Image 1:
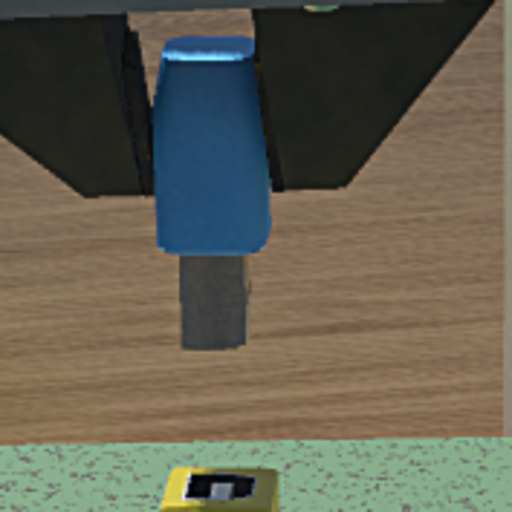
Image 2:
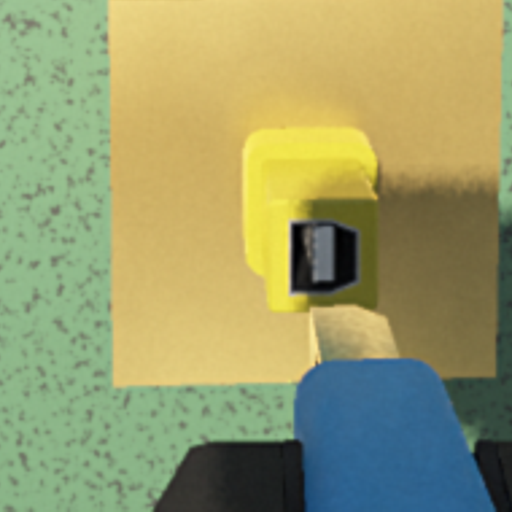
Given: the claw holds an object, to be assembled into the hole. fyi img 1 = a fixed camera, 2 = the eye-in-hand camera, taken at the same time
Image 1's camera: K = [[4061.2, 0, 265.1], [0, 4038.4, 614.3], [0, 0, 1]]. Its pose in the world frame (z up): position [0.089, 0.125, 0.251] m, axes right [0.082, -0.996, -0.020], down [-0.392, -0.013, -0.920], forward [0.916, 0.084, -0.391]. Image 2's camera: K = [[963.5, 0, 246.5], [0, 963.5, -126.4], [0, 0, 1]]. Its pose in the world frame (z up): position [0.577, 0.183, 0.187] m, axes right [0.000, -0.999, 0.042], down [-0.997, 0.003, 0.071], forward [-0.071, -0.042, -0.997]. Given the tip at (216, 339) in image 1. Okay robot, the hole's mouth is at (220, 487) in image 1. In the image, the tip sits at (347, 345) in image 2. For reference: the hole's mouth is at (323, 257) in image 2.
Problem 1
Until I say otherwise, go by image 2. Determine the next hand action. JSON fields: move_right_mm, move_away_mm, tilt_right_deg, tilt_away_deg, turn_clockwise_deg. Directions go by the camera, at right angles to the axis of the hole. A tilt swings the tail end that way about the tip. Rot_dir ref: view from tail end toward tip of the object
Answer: {"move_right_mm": -0.1, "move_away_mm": 0.0, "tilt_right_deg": 0, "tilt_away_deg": 0, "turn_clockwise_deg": 0}
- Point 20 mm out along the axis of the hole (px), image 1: (215, 324)
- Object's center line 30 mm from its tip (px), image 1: (210, 86)
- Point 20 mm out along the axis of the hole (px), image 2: (349, 356)
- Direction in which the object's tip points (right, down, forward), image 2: [-0.04, -0.07, 1.00]
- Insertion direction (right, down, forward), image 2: [-0.04, -0.07, 1.00]
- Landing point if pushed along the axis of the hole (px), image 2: (324, 256)
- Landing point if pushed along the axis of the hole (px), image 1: (220, 487)
